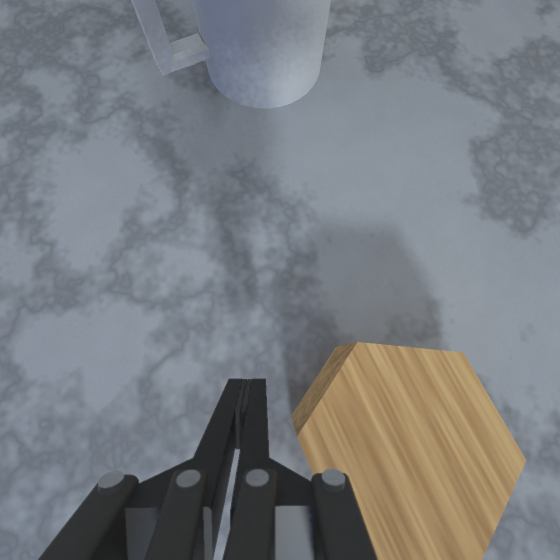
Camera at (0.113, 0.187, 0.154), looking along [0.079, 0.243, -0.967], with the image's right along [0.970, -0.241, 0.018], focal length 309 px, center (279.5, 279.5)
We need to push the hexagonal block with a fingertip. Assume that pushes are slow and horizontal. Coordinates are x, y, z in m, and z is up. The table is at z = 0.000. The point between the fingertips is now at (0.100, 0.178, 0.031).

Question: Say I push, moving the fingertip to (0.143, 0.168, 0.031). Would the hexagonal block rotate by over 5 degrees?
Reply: Yes.

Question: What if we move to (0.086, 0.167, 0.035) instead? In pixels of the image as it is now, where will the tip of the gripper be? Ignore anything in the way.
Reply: (211, 438)

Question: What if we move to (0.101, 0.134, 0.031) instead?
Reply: (276, 526)

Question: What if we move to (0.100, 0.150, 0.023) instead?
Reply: (265, 468)
